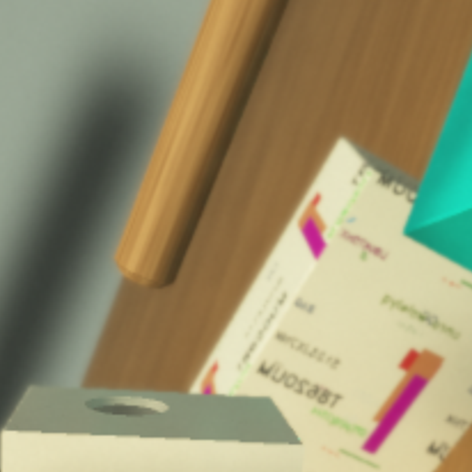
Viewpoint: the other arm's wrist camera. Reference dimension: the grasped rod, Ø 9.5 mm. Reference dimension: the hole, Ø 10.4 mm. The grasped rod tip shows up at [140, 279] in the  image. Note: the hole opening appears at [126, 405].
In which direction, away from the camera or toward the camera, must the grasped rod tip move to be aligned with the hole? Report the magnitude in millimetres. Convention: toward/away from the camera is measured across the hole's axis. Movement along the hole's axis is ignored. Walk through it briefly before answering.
Tip at [140, 279], hole at [126, 405]
Gap along the axis ≈ 18.3 mm
Pushed straight in, it lands at [135, 402]
Its miss has a component of 3.9 px away from the camera
Scale that way ≈ 1.45 px/mm
Offset = 3.9 / 1.45 = 2.7 mm
Answer: 2.7 mm toward

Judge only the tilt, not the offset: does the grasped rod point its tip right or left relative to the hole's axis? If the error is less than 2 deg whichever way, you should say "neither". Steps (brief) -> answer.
Tip at [140, 279]
30 mm back along its center line: [222, 69]
If it were straight, that would be at [151, 55]
The difference has a component of 71.0 px right
At about 7.43 px/mm, that's 71.0 / 7.43 = 9.6 mm
Its tail end leans asin(9.6 / 30) = 19° that way, so its tip points left
Answer: left

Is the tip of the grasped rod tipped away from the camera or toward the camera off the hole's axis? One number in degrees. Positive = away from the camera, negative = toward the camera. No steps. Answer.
8

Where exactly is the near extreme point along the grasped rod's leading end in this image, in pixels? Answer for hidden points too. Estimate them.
[139, 284]

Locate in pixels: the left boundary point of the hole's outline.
[91, 403]

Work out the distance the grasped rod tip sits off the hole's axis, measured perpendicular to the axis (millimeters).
2.9
